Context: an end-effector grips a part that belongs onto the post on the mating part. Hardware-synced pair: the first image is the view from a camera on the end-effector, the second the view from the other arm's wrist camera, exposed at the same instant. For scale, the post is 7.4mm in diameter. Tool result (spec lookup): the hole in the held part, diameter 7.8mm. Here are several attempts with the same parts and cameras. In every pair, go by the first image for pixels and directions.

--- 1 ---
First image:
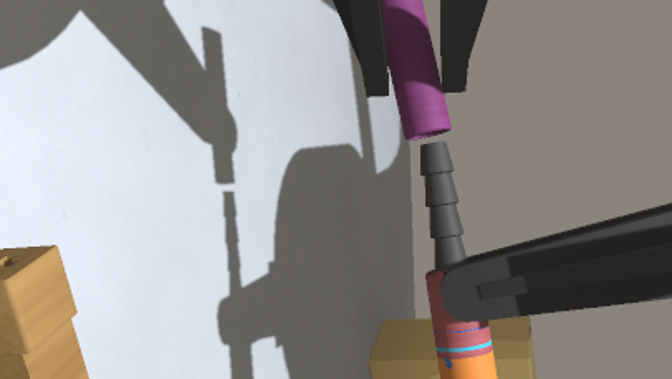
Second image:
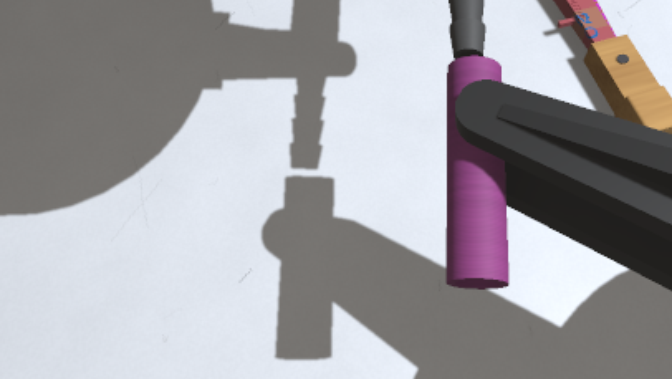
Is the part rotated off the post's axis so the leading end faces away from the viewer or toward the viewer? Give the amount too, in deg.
Toward, 1 degree
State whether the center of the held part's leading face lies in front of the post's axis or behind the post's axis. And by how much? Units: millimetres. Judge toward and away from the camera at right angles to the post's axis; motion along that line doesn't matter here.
In front, 1.1 mm

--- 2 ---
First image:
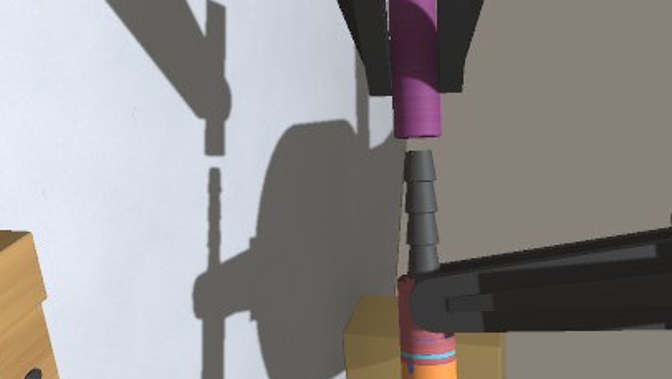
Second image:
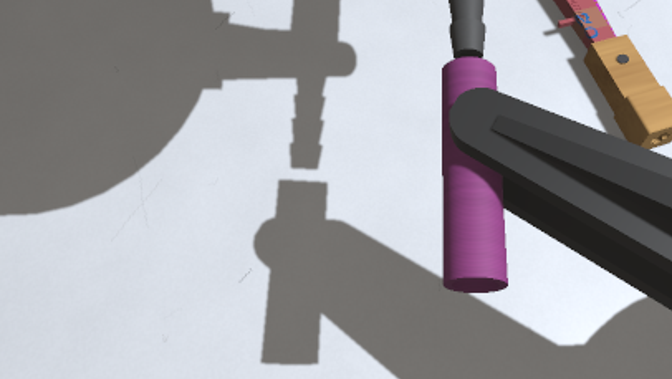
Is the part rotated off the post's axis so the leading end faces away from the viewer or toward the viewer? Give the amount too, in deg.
0 degrees
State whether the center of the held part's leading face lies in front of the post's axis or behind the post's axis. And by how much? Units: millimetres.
0.0 mm

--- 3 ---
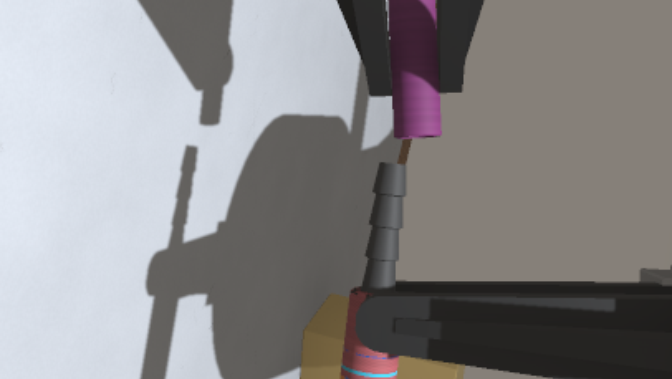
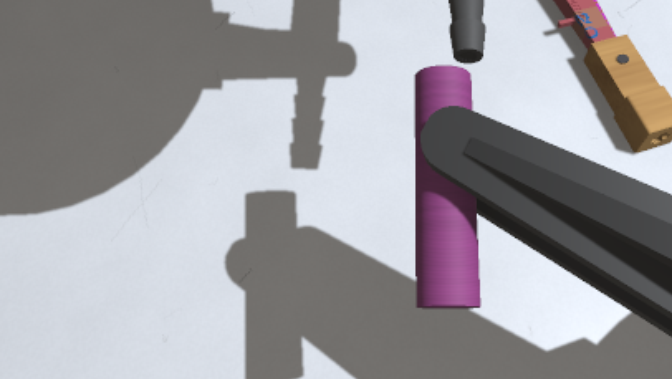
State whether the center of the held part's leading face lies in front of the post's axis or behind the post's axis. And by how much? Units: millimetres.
Behind, 4.7 mm

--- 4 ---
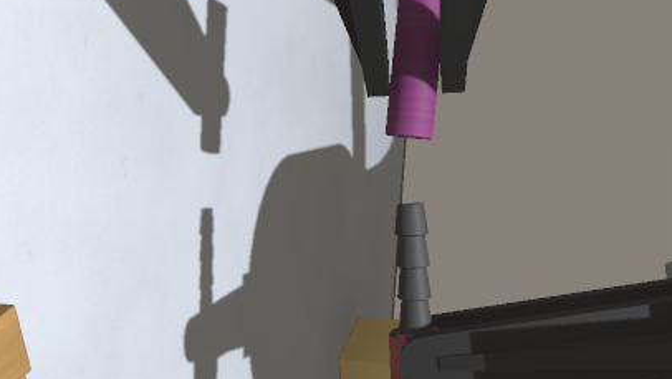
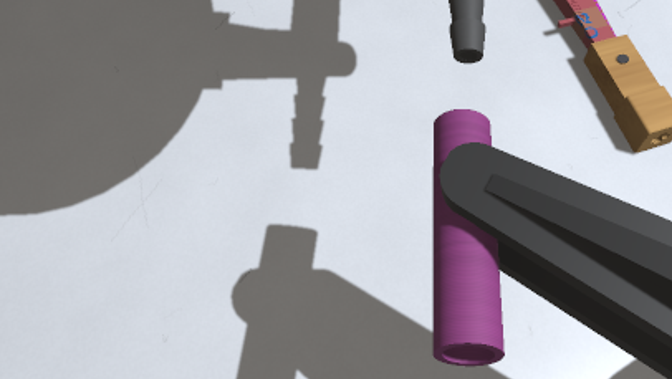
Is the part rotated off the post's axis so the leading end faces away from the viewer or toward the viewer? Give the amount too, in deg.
0 degrees
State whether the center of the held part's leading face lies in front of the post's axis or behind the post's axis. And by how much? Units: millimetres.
Behind, 1.6 mm

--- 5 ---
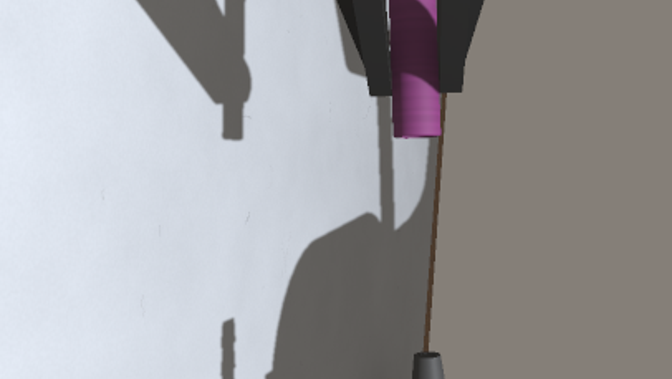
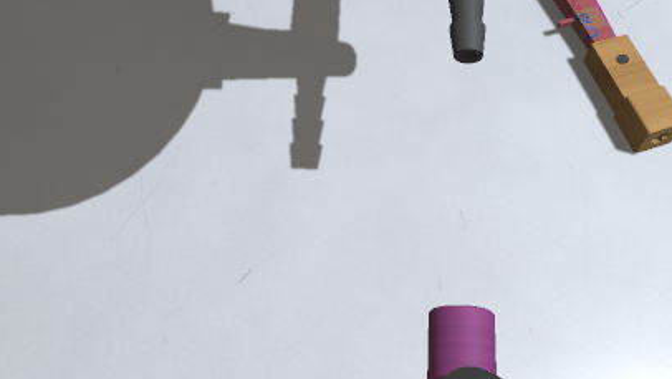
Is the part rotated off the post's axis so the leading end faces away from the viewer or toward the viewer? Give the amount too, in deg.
Toward, 1 degree
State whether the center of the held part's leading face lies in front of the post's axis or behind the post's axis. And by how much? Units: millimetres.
Behind, 2.4 mm
